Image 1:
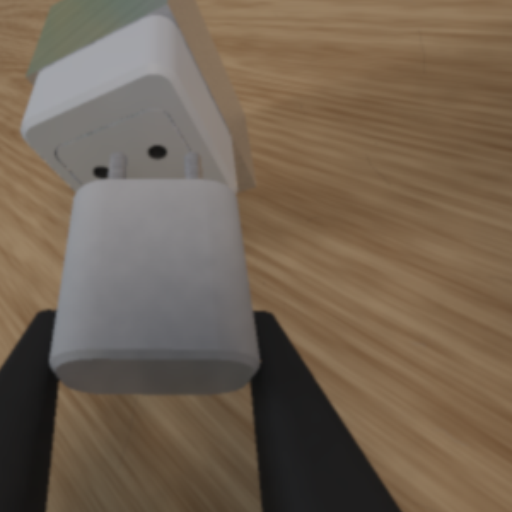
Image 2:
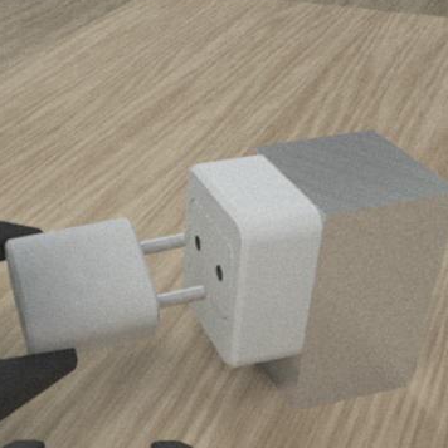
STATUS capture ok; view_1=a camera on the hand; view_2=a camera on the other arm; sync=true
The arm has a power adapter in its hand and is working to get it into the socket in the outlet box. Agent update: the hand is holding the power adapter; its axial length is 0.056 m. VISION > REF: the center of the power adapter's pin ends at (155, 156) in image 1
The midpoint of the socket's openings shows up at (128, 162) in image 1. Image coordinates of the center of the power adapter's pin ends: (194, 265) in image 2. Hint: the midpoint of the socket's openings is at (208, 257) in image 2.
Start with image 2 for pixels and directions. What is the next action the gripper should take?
Turn the power adapter 28 degrees anticlockwise, as seen from its back end. Shift the power adapter 1.7 mm toward the top of the picture and 14.6 mm away from the viewer. Then slide it straight in.
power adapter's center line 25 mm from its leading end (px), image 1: (155, 236)
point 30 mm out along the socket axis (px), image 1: (121, 246)
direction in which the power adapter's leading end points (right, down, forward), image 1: [0.01, -0.81, 0.59]
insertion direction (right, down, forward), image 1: [0.03, -0.79, 0.61]
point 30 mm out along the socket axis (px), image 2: (121, 272)
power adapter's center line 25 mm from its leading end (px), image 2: (117, 281)
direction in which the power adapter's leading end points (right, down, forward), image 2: [0.96, -0.20, 0.17]
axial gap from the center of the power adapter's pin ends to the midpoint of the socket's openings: 10.0 mm
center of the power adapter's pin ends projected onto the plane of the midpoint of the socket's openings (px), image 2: (225, 260)
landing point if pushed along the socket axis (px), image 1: (156, 130)

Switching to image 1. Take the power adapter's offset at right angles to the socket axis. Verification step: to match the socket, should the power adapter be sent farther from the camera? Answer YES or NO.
YES

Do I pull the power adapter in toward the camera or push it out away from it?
Push it out away from the camera, 12.9 mm.
